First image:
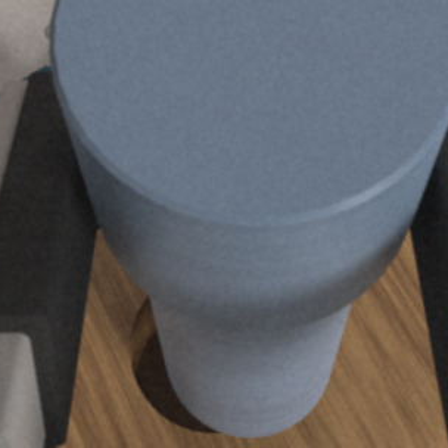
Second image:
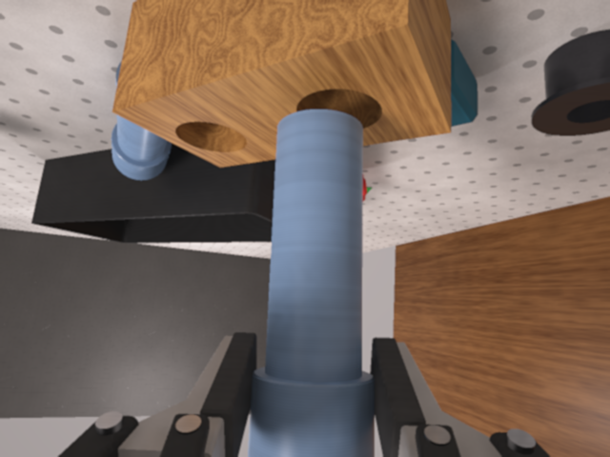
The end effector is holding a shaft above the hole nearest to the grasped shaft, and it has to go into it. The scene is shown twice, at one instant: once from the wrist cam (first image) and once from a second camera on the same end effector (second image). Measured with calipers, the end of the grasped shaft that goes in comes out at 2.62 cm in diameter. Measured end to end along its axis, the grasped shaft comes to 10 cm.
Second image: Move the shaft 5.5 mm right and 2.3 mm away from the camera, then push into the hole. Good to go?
No. Tilt the shaft's back end 2° left, pivoting on its tip. Then make that move, and slide it straight in.
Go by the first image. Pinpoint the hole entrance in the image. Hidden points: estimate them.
[212, 345]
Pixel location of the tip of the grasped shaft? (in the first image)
[248, 348]
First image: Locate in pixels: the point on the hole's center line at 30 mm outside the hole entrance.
[216, 291]
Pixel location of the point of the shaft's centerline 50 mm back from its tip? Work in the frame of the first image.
[251, 240]
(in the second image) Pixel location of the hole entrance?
[338, 112]
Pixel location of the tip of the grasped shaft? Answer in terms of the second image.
[319, 130]
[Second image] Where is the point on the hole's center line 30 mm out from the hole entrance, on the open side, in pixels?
[333, 203]
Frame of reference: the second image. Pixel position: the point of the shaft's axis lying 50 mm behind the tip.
[315, 295]
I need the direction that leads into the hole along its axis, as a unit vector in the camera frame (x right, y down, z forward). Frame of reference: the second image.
[0.07, -0.98, 0.20]
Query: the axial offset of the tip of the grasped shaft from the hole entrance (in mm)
7.6 mm
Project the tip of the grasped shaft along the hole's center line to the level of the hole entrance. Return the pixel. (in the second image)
[321, 107]
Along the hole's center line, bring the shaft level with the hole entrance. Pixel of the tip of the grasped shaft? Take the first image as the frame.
[246, 360]
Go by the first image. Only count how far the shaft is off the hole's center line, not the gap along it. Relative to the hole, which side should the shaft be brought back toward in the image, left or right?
Left
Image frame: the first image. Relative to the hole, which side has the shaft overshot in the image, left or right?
Right
